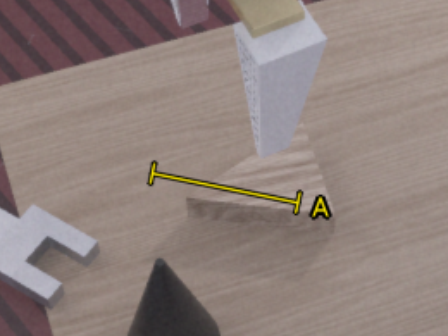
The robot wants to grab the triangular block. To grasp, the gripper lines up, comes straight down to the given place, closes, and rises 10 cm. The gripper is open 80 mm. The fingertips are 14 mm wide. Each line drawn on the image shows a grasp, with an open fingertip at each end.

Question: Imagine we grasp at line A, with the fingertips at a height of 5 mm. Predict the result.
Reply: A finger hits the triangular block on the way in.
